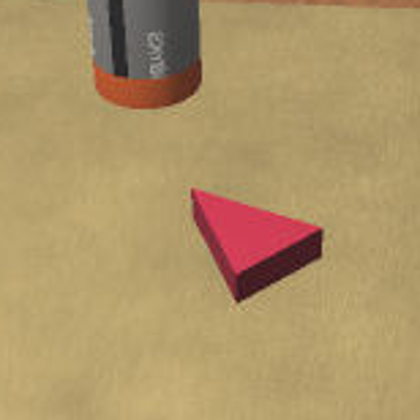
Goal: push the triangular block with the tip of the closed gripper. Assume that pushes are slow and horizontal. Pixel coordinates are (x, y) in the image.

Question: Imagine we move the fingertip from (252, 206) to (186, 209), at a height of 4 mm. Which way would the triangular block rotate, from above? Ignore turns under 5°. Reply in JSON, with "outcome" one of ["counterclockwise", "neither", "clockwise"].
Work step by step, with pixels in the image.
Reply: In the image, it goes mostly left.
The center of mass is at (249, 243). Projected to the push's height, it's at (249, 248).
The push's line passes above the center of mass.
Pushing left, above the center of mass, turns it counterclockwise.
Answer: {"outcome": "counterclockwise"}
